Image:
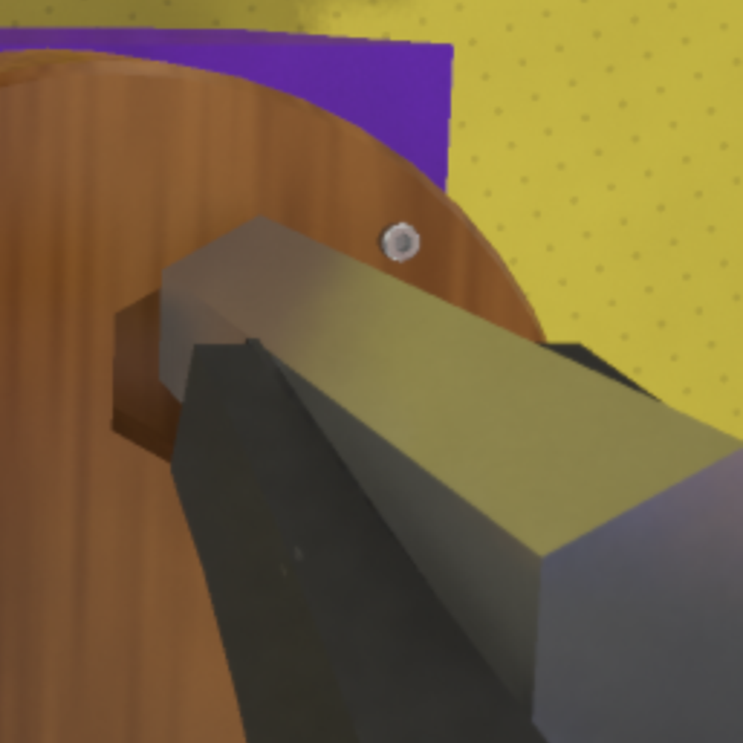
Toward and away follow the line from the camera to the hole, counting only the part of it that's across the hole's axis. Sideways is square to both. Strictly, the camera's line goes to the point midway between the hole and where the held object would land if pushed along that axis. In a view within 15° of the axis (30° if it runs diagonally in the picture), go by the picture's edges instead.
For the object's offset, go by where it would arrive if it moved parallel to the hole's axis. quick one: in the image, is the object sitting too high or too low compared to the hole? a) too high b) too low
a
